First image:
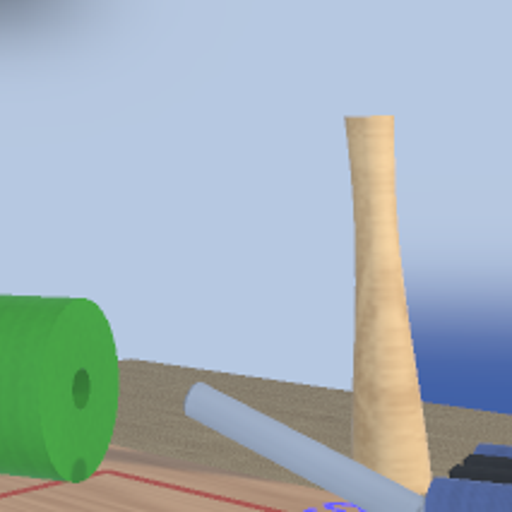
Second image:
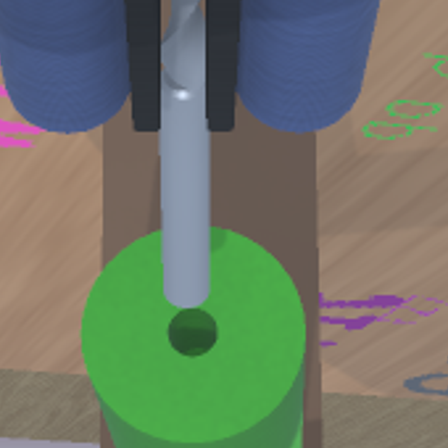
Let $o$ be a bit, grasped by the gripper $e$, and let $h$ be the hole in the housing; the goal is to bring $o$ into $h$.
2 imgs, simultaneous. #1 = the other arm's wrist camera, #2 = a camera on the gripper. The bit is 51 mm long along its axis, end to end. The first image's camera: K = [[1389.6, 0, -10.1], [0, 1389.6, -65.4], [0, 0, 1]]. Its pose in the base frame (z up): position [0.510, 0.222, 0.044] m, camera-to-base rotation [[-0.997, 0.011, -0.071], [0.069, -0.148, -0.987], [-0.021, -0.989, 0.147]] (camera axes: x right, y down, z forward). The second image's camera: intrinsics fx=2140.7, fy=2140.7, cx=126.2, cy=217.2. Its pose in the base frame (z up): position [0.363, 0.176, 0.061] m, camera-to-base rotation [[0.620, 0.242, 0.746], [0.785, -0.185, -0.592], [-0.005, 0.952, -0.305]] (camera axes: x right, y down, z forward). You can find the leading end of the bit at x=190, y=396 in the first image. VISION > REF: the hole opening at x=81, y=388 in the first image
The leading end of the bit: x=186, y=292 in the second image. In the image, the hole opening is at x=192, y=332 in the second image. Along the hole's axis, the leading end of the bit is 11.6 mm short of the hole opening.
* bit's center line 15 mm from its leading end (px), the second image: x=185, y=156
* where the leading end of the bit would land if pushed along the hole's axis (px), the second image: x=193, y=332

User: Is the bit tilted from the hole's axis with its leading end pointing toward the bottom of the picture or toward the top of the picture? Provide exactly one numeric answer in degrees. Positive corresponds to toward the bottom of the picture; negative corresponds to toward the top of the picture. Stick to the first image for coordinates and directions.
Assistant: -22

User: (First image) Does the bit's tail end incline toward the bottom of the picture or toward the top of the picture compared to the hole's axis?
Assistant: down
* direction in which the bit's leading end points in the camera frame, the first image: [-0.79, -0.28, 0.55]
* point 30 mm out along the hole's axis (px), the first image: x=386, y=412
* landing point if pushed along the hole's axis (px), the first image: x=81, y=388
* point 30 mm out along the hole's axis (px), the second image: x=173, y=213
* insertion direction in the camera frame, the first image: [-0.86, 0.09, 0.50]

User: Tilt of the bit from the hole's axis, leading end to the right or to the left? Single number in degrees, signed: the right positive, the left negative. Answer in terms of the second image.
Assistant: -2

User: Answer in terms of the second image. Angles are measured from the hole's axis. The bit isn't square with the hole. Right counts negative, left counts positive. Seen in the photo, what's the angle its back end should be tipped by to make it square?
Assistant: 2°
